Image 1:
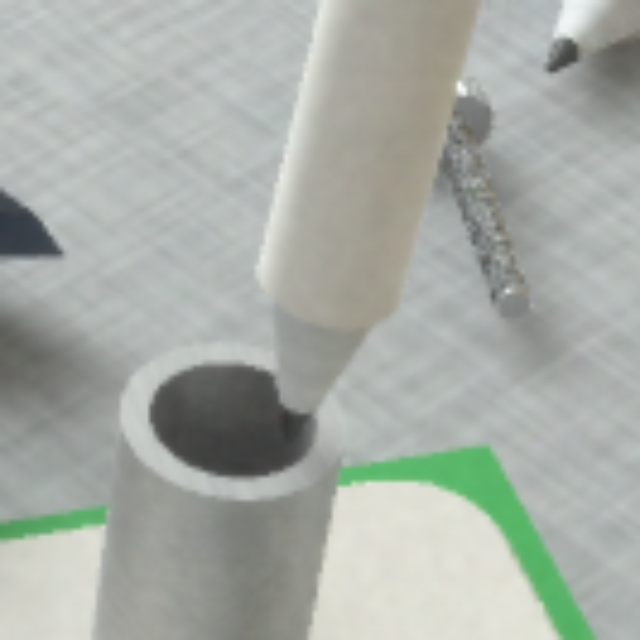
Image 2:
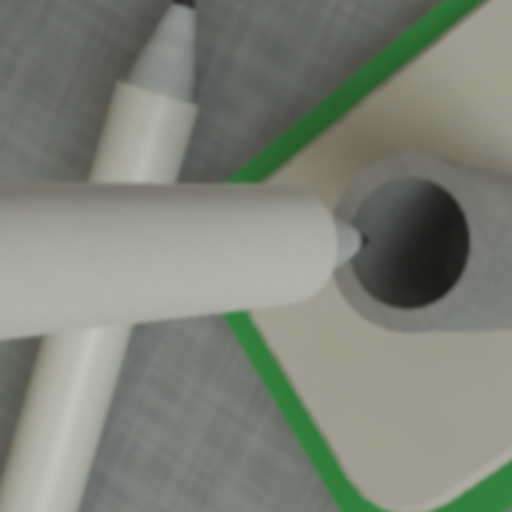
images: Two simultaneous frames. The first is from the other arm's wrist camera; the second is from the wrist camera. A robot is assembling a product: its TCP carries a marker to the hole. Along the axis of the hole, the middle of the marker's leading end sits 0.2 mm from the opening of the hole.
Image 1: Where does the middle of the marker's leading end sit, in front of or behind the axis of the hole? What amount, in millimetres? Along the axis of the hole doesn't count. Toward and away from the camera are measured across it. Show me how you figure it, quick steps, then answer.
Image 1: leading end at (290, 437), hole at (233, 419)
Image 2: leading end at (364, 239), hole at (408, 243)
Let g be the gap along the axis, d the offset away from image 1's camera, and s the offset to the right in image 1
s ≈ 4.8 mm
In image 1 it looks -0.7 mm out along the axis: 0.74 g + 0.68 d - 0.01 s = -0.7
In image 2 it looks 0.2 mm across the axis (down is positive): 0.96 d + 0.28 s = 0.2
Solving: g = 0.2 mm, d = -1.2 mm
Final answer: in front, 1.2 mm
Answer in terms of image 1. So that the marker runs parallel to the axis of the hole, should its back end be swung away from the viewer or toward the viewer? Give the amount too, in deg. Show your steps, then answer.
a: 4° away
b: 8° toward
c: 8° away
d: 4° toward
If it were straight, the marker would be seen about 47° from end-on
It's seen about 51° from end-on
Its back end leans 51 - 47 = 4° away from the viewer, so its leading end points toward the viewer
Final answer: d
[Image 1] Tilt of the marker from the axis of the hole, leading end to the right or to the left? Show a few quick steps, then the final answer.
Leading end at (290, 437)
30 mm back along its center line: (365, 141)
If it were straight, that would be at (338, 151)
The difference has a component of 25.6 px to the right
At about 13.13 px/mm, that's 25.6 / 13.13 = 1.9 mm
Its back end leans asin(1.9 / 30) = 4° that way, so its leading end points to the left
Final answer: left
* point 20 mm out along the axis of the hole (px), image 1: (261, 233)
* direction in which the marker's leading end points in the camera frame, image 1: [-0.16, 0.74, 0.65]
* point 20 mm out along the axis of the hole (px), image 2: (322, 233)
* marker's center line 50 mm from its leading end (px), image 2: (59, 257)
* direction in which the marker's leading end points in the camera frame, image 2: [0.46, -0.07, 0.89]
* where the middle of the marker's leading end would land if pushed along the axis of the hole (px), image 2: (365, 239)
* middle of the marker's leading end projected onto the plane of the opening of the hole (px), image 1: (289, 438)
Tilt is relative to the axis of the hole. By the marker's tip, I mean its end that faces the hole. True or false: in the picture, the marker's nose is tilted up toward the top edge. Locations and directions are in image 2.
True
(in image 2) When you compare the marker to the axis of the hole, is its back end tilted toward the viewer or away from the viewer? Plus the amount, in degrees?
away, 3°
